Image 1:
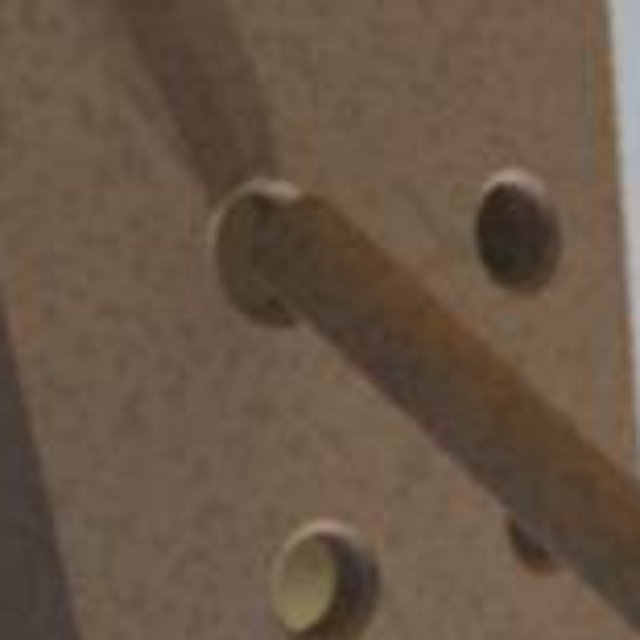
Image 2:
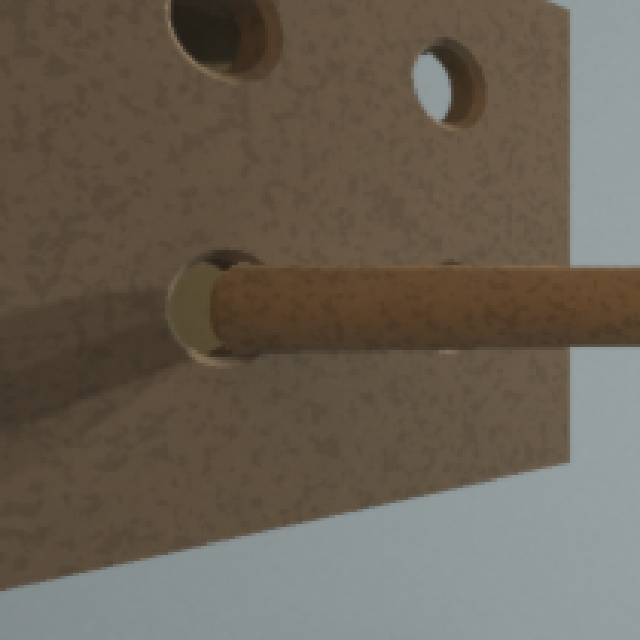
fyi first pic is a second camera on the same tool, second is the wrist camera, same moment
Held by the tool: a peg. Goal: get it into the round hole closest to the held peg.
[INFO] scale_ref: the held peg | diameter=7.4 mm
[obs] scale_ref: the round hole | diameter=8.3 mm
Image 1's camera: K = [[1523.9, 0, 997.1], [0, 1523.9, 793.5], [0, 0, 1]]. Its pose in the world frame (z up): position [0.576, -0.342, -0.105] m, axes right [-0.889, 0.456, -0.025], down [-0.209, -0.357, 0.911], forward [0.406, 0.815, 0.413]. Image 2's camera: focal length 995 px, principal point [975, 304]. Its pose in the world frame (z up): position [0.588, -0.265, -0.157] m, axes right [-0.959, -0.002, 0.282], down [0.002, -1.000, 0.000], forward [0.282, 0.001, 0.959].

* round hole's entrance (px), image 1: [274, 254]
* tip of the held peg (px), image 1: [286, 232]
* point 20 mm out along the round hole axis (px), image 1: [489, 274]
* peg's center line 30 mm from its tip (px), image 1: [591, 515]
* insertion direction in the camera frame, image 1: [-0.89, -0.21, 0.41]
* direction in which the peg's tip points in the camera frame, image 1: [-0.73, -0.67, 0.11]
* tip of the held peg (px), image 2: [224, 309]
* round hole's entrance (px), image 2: [228, 308]
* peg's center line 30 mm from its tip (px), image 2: [609, 306]
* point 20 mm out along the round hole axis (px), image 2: [417, 307]
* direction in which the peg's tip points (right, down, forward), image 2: [-0.96, 0.01, -0.29]
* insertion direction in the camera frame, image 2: [-0.96, 0.00, 0.28]
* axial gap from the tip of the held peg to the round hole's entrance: 0.0017 m
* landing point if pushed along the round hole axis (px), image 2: [209, 309]
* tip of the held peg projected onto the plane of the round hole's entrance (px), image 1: [270, 231]
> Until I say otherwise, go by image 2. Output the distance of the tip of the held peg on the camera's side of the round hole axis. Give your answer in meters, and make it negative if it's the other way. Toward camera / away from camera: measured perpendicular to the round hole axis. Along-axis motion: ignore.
+0.0016
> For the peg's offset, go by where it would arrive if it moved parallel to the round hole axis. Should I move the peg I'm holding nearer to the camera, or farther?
I should move it farther.
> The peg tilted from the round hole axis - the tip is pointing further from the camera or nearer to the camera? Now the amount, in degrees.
nearer, 33.2°
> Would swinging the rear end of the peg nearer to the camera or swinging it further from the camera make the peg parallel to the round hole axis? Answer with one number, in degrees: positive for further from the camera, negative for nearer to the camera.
-33.2
